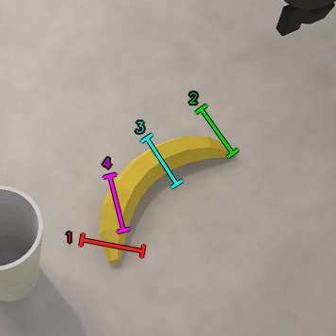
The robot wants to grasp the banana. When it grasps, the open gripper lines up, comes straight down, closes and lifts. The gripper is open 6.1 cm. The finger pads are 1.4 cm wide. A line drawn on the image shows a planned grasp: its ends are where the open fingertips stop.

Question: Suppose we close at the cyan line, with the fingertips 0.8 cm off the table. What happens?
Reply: It's held firmly, and lifts cleanly.
